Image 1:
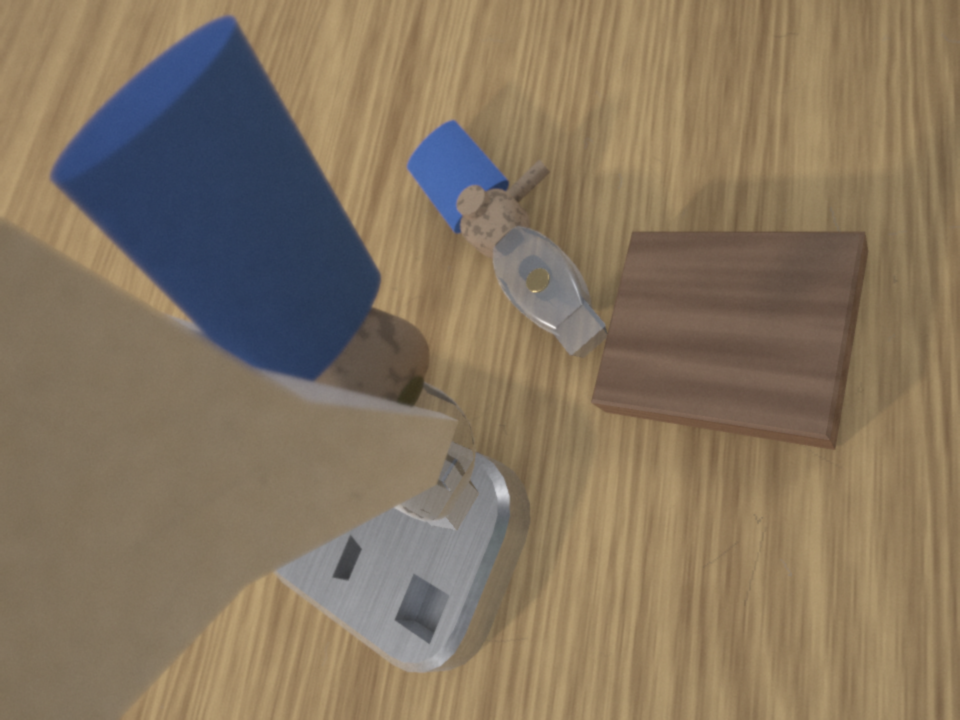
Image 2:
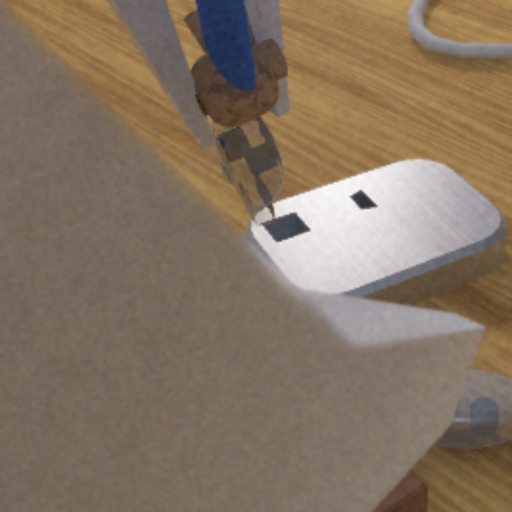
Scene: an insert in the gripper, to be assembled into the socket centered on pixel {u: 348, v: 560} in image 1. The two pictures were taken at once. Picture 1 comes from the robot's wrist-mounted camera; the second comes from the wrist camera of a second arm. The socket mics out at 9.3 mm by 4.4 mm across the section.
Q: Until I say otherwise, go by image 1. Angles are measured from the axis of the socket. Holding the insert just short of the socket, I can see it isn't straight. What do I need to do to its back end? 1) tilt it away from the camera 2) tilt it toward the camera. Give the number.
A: 1
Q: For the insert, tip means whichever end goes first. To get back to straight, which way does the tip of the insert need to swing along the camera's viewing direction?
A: Toward the camera
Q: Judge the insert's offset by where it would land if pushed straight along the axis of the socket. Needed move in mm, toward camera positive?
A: -40.3 mm
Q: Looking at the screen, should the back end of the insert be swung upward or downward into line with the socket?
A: downward
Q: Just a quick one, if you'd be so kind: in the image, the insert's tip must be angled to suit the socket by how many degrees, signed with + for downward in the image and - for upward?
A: -15°
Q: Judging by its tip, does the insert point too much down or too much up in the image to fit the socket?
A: down
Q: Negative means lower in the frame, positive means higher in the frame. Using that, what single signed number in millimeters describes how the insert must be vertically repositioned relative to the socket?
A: -11.9 mm
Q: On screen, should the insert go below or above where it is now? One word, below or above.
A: below
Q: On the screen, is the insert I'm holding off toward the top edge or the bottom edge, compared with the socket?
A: top
